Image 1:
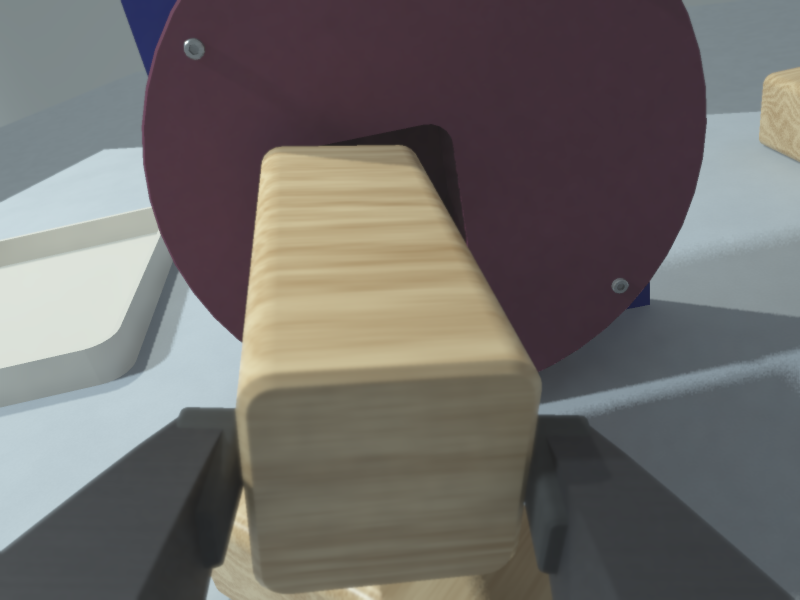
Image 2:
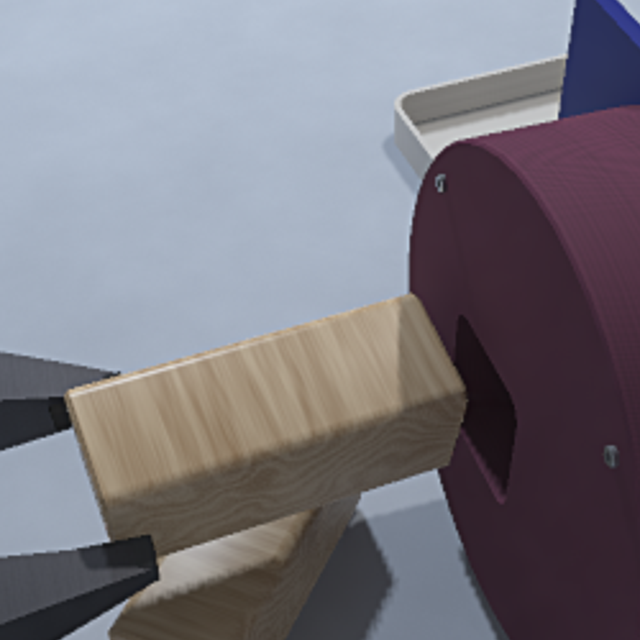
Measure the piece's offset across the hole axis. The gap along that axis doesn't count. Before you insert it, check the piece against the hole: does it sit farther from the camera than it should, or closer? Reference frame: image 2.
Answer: Farther

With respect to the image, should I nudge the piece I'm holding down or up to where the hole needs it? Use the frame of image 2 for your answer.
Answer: down

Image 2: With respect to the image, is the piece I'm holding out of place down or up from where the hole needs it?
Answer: up

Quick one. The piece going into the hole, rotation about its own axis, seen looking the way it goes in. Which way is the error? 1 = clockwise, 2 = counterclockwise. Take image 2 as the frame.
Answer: 1

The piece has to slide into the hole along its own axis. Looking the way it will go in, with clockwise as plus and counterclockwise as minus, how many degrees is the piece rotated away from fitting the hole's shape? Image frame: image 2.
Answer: +12°

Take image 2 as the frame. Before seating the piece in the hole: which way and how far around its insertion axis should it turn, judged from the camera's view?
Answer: counterclockwise 12°

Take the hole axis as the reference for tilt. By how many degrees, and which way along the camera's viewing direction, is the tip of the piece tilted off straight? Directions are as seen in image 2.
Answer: 3° away from the camera

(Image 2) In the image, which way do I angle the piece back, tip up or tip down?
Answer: Tip down

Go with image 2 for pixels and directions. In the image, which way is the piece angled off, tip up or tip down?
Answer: Tip up
